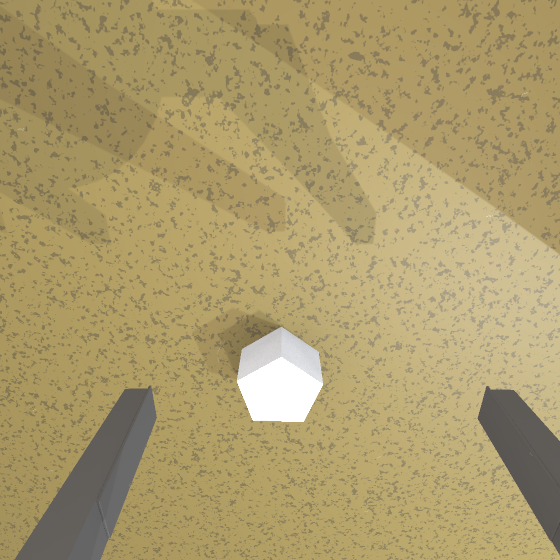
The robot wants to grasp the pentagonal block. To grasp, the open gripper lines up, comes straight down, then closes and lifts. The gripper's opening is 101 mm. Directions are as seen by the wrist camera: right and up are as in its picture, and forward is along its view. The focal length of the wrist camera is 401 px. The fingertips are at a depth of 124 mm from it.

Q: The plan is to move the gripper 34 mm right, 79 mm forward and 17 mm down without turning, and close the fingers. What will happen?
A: A finger hits the pentagonal block on the way in.

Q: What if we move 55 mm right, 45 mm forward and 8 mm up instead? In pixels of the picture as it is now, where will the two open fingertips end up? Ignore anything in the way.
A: [317, 349] and [558, 350]

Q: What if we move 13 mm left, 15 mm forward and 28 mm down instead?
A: [128, 469] and [421, 470]

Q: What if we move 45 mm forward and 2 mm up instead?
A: [187, 364] and [427, 365]

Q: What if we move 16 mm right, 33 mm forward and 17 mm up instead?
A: [221, 332] and [480, 333]

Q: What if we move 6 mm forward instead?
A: [159, 396] and [473, 397]
